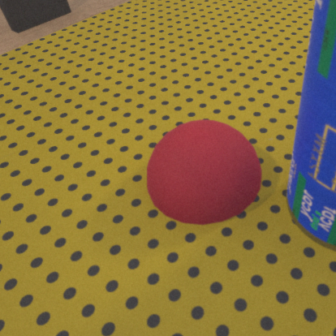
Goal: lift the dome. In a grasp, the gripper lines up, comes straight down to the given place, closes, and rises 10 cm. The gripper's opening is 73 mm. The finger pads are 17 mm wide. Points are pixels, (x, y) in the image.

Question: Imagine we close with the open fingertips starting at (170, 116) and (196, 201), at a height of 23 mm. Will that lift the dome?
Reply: No.
